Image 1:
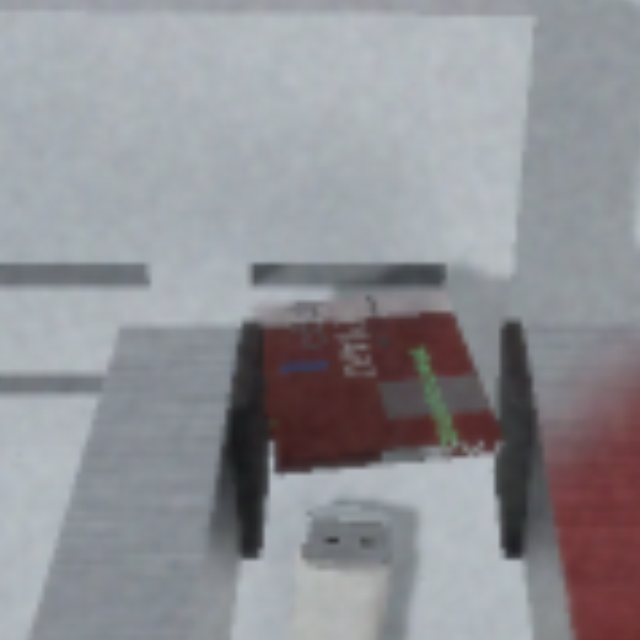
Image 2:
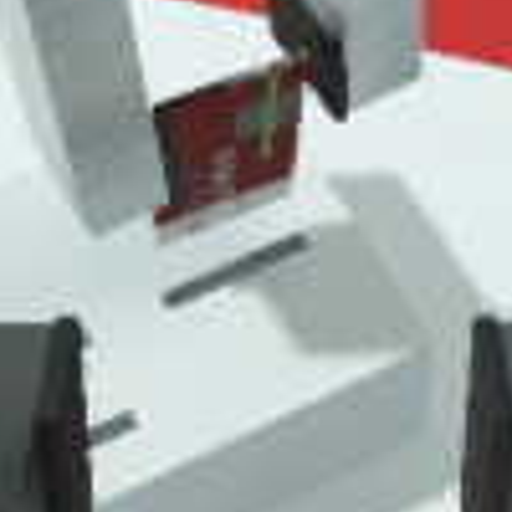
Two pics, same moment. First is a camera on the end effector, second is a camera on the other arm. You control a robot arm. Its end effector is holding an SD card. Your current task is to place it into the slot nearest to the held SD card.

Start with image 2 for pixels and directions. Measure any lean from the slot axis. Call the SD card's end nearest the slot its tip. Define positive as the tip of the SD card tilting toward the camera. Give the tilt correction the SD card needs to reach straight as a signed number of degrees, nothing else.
-3
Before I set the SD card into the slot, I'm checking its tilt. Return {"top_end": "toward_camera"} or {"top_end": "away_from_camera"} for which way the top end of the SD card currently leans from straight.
{"top_end": "away_from_camera"}
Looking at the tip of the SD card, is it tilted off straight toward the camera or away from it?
Toward
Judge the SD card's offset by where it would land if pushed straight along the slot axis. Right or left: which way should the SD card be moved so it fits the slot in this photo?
right
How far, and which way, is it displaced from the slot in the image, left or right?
1.4 mm left
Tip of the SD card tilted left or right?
Left
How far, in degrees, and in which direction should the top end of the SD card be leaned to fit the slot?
6° to the left
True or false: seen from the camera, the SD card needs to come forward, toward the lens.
True
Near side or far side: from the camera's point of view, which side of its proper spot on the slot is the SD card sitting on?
Far side
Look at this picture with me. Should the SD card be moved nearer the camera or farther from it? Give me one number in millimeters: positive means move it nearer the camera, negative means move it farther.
+2.4 mm
